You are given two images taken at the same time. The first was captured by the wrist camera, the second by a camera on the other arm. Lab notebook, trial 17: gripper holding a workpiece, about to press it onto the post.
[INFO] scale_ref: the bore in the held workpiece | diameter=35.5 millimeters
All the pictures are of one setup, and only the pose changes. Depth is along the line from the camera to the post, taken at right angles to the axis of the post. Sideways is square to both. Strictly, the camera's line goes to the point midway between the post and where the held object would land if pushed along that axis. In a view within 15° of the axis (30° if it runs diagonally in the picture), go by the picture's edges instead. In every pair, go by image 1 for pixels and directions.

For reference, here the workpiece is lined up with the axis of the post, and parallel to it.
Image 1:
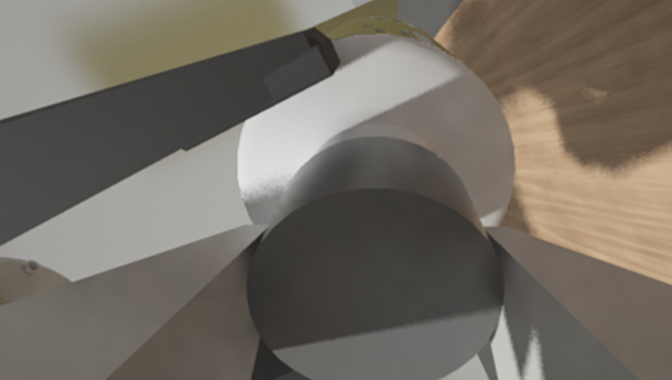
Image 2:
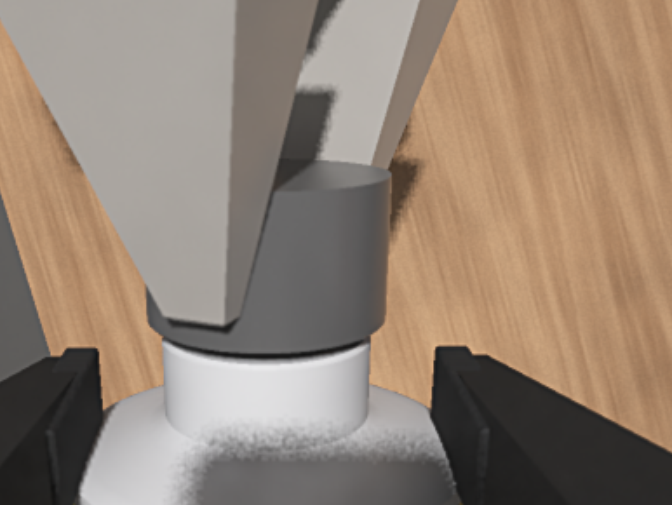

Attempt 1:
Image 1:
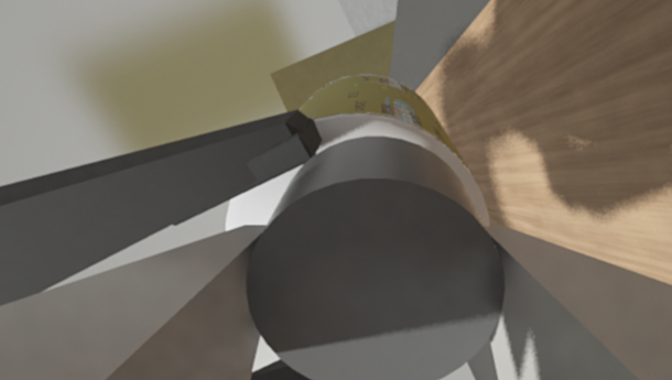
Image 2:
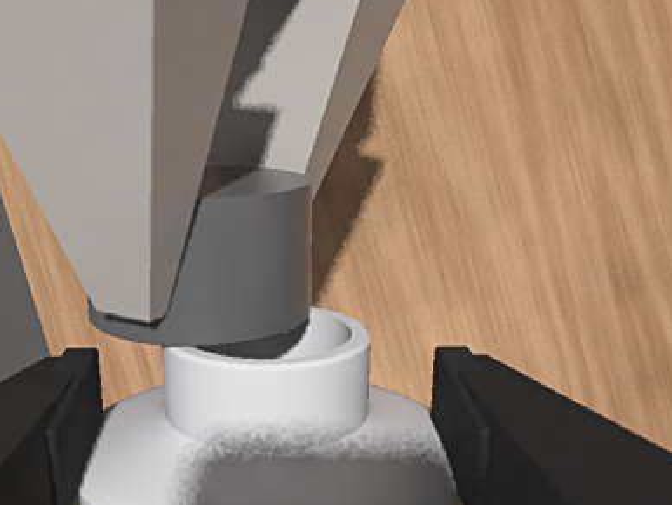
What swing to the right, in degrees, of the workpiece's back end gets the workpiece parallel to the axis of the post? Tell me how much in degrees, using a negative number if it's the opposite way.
0
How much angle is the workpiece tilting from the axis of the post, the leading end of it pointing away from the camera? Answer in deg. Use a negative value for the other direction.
0
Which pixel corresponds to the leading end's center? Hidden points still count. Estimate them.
[376, 231]
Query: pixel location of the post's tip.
[354, 293]
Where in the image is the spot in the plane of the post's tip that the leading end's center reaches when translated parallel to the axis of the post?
[376, 230]

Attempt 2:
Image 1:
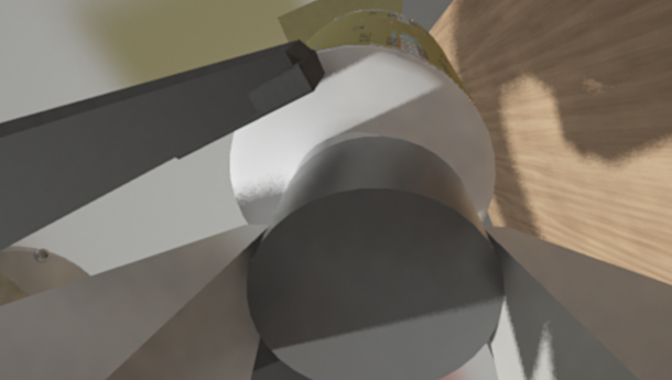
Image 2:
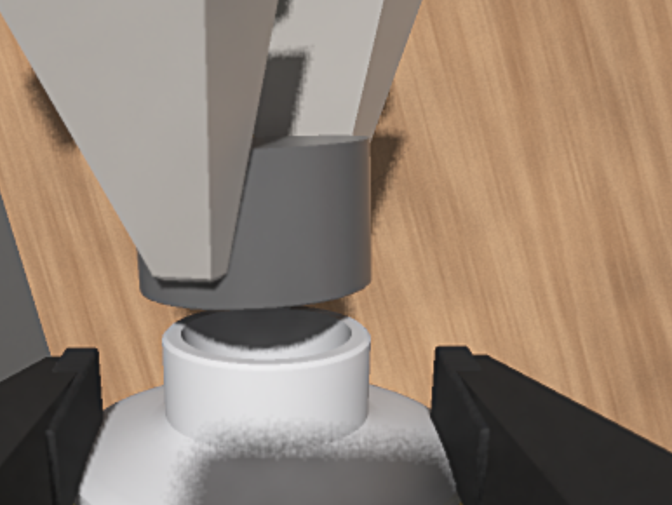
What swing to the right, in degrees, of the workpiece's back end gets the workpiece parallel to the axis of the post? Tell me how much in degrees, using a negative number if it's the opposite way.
-1
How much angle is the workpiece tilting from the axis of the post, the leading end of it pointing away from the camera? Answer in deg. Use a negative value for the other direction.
3
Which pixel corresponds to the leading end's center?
[376, 230]
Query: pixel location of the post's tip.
[356, 229]
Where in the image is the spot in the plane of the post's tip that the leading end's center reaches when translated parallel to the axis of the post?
[376, 213]

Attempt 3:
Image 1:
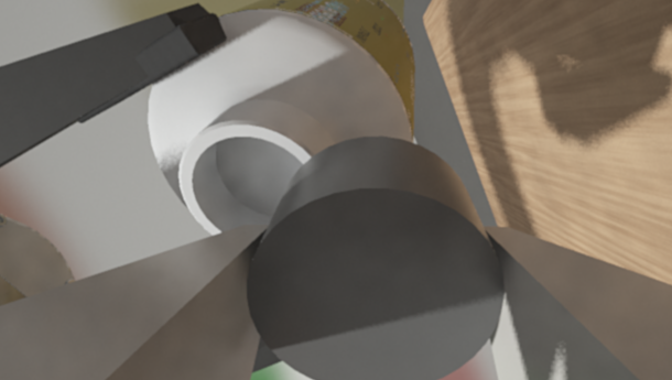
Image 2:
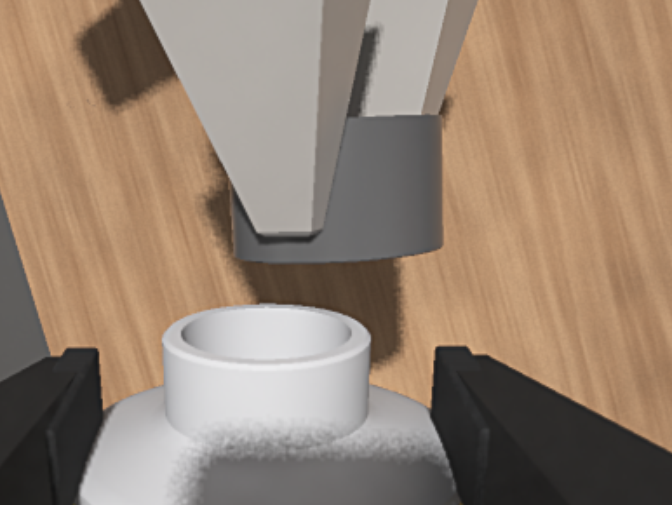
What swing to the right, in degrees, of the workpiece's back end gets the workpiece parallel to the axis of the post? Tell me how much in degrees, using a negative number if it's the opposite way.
-2
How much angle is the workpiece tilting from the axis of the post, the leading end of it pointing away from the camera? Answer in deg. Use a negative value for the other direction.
7
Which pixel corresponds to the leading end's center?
[376, 230]
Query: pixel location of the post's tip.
[255, 196]
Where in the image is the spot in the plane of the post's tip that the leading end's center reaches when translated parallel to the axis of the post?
[379, 208]
